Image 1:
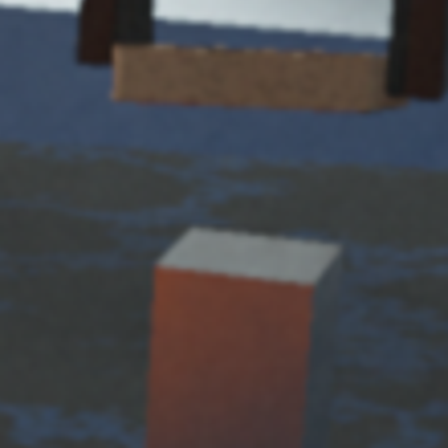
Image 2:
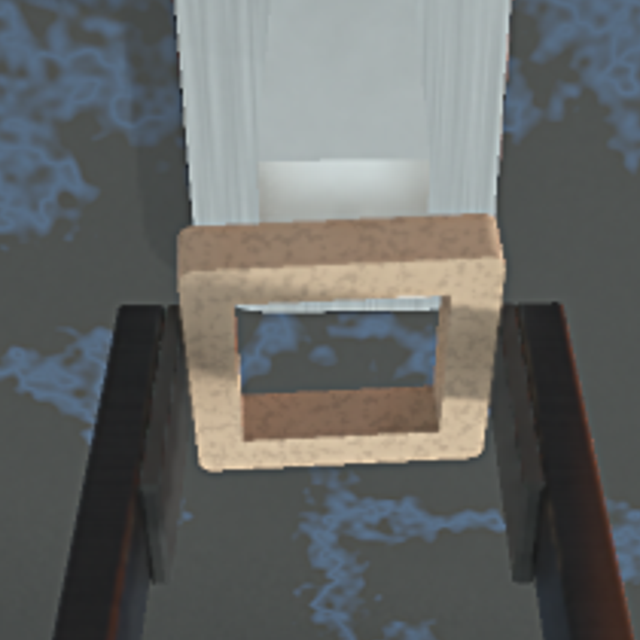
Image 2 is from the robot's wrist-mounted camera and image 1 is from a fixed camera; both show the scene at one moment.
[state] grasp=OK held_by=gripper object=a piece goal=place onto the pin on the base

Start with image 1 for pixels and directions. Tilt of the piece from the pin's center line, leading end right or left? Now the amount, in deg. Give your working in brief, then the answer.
Leading end at (265, 104)
10 mm back along its center line: (268, 9)
If it were straight, that would be at (271, 10)
The difference has a component of 2.6 px left
At about 9.57 px/mm, that's 2.6 / 9.57 = 0.3 mm
Its tail end leans asin(0.3 / 10) = 2° that way, so its leading end points right
Answer: 2° right
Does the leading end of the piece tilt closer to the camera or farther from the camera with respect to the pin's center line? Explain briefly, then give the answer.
If it were straight, the piece would be seen about 78° from end-on
It's seen about 88° from end-on
Its tail end leans 88 - 78 = 10° farther from the camera, so its leading end points closer to the camera
Answer: closer
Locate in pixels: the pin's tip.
(251, 255)
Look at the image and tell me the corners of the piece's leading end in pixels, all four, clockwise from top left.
(109, 101), (170, 96), (410, 107), (369, 113)
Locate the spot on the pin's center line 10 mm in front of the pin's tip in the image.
(257, 164)
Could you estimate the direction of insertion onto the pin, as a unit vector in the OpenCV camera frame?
[-0.06, 0.97, 0.22]
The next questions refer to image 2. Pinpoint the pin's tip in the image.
(343, 232)
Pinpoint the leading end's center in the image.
(337, 325)
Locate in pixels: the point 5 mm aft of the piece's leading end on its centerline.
(341, 367)
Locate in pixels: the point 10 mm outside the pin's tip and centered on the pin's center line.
(344, 291)
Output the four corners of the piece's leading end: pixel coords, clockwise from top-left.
(177, 224), (497, 210), (474, 411), (200, 424)
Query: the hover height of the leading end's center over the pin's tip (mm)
16.7
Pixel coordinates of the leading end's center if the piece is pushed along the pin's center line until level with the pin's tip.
(337, 222)
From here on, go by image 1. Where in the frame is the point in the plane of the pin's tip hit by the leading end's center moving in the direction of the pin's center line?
(254, 258)
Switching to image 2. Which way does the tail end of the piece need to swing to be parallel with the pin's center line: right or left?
left
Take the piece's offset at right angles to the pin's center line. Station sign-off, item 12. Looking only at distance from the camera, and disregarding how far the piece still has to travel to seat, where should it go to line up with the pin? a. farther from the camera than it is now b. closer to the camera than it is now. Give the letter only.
a
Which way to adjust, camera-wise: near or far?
Far.
